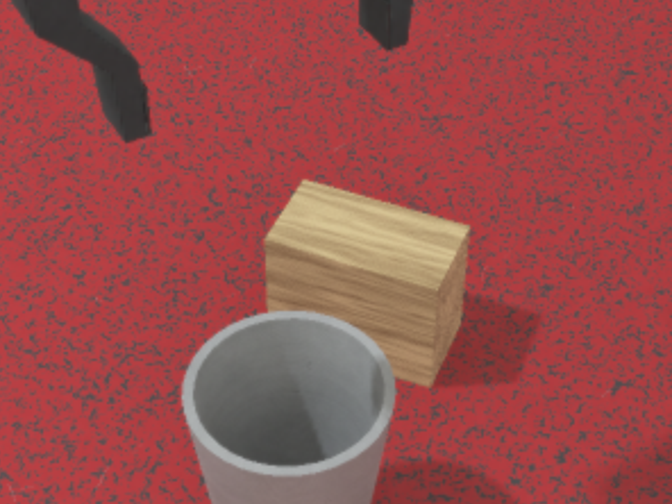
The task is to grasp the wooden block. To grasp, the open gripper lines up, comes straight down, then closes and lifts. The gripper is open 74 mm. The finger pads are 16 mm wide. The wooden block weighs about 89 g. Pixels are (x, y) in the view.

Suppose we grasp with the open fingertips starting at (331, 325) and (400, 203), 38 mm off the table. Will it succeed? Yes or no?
Yes
